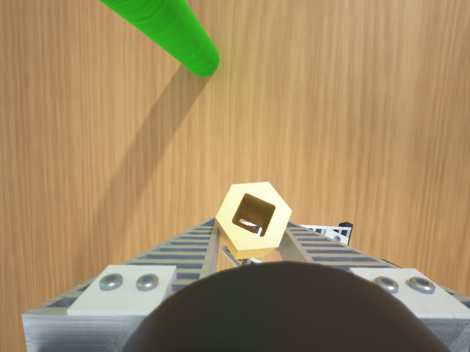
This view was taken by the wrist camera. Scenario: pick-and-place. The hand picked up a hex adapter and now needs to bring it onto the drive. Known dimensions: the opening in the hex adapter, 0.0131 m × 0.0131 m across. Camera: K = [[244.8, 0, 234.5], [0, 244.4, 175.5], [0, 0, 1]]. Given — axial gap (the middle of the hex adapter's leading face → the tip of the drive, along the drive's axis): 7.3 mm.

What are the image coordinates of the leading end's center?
[246, 234]
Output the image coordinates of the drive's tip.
[241, 234]
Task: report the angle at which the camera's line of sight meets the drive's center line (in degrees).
9°
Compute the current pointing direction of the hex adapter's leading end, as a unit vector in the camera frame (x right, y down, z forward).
[-0.02, 0.39, 0.92]
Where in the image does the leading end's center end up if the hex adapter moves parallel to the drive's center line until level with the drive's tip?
[245, 236]
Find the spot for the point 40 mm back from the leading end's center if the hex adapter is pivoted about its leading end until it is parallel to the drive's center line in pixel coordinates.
[253, 217]
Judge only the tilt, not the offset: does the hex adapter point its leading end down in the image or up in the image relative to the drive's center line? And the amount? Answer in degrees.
0°
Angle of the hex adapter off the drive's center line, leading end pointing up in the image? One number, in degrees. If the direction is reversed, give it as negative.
0
